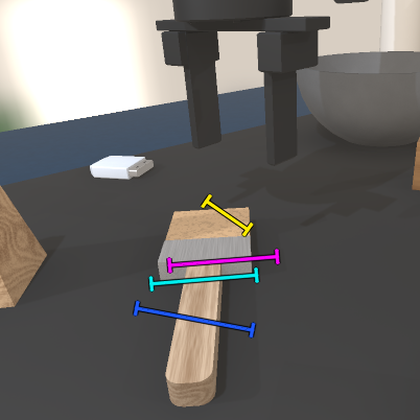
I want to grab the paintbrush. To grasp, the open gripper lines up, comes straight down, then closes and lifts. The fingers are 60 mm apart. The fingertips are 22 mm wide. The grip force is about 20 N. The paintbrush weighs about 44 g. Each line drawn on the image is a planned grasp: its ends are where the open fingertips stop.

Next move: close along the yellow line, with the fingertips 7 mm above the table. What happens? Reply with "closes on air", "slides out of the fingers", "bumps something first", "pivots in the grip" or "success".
bumps something first
